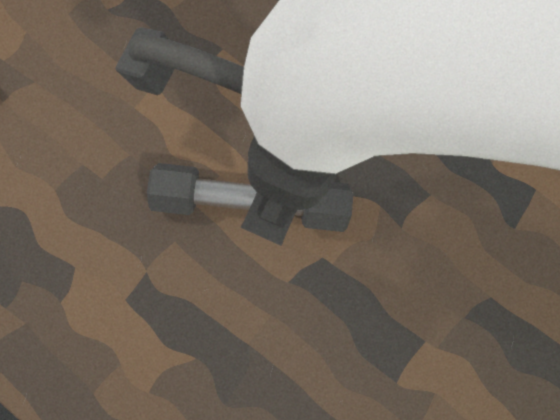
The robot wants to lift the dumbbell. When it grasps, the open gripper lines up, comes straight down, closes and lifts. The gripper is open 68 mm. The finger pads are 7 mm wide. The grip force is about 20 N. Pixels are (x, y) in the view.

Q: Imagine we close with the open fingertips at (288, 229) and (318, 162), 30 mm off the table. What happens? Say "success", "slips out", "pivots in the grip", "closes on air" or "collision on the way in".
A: slips out
